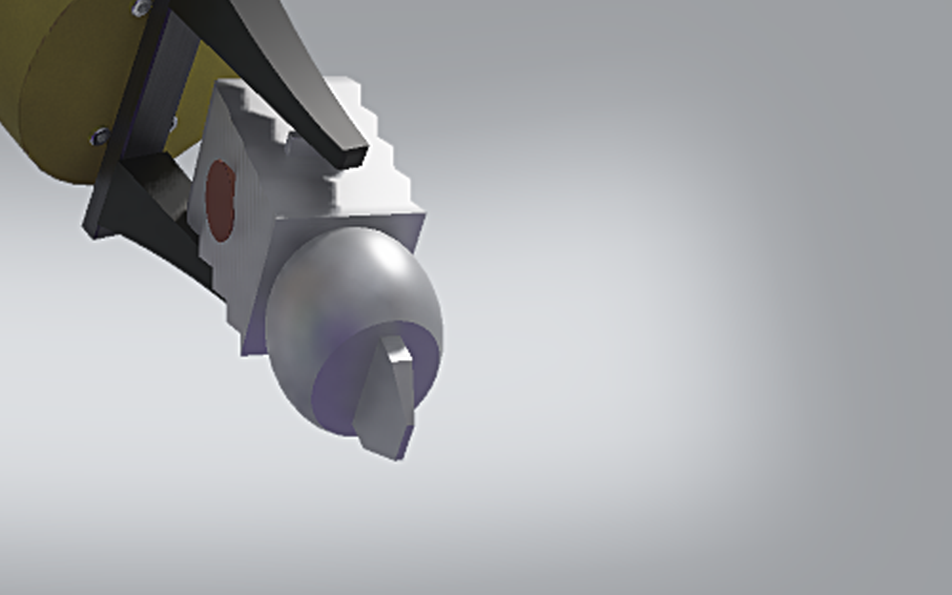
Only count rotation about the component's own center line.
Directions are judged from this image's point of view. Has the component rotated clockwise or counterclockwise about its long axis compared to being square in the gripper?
Counterclockwise
